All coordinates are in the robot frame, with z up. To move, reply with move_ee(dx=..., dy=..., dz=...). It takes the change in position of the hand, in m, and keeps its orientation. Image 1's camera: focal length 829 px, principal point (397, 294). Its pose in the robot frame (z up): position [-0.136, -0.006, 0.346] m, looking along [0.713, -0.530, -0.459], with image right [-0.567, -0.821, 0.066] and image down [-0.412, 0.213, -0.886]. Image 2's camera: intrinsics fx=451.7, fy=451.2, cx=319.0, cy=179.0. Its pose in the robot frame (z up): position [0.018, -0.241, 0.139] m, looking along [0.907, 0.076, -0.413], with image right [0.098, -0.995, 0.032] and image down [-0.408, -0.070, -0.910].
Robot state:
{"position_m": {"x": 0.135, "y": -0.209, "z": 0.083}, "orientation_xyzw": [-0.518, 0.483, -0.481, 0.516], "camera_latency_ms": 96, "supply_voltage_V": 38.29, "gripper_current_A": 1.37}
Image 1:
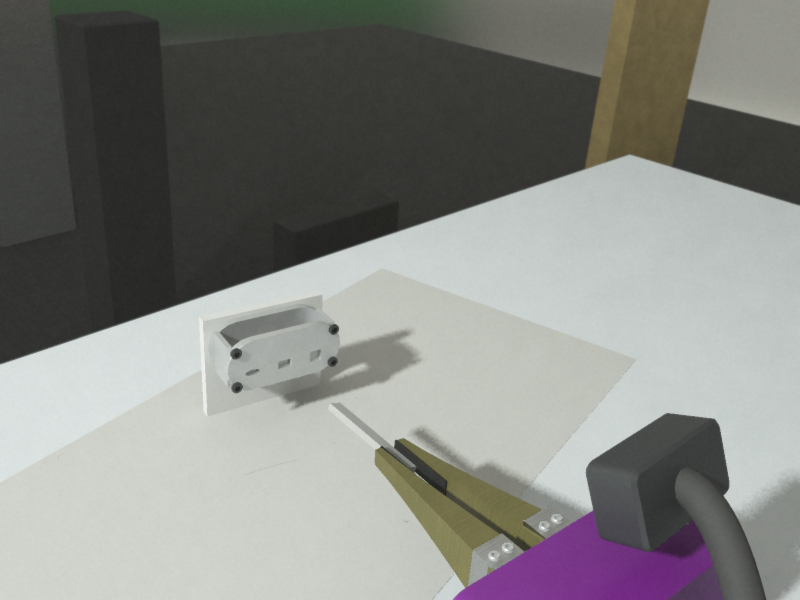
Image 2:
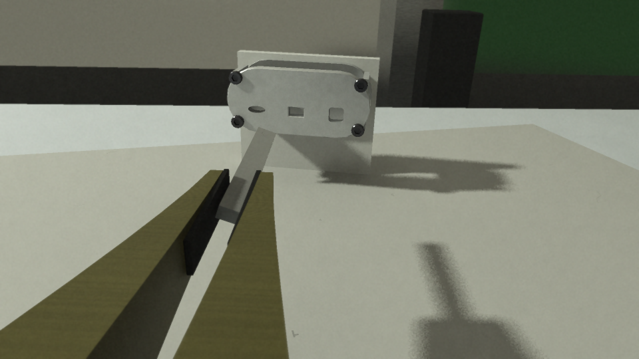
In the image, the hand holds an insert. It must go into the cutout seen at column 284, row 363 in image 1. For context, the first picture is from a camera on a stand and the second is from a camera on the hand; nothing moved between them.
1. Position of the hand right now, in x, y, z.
{"x": 0.135, "y": -0.209, "z": 0.083}

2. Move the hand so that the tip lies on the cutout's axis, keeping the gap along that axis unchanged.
move_ee(dx=0.000, dy=-0.001, dz=-0.009)
